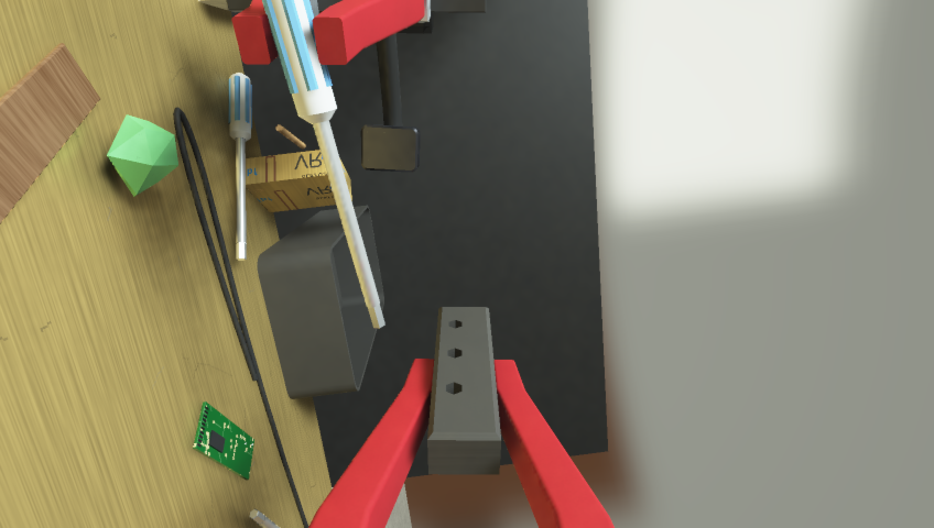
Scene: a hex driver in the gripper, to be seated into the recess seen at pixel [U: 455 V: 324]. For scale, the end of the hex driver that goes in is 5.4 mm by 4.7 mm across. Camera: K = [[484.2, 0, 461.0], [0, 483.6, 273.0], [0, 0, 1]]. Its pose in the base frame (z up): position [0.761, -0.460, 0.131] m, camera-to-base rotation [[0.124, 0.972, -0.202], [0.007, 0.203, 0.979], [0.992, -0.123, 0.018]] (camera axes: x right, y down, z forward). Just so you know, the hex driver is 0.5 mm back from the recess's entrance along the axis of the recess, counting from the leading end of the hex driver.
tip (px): [379, 325]
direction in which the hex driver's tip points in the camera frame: [0.17, 0.88, 0.44]
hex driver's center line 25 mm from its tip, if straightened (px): [374, 269]
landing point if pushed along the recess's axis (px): [379, 326]
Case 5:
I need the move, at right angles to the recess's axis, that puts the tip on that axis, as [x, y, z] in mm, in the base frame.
[2.6, 2.1, 30.5]
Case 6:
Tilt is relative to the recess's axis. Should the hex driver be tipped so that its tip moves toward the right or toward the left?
Its tip should move toward the left.
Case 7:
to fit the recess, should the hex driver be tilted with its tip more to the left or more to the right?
left
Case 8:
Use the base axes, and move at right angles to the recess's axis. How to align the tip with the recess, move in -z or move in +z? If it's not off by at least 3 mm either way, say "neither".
+z
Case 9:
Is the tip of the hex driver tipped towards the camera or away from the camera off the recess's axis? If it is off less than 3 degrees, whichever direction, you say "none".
none
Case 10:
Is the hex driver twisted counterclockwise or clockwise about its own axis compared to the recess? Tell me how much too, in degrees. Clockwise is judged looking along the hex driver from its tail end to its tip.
Hard to tell from this view: somewhere between 4 degrees counterclockwise and 40 degrees counterclockwise. I'd look again from closer, or from another side.
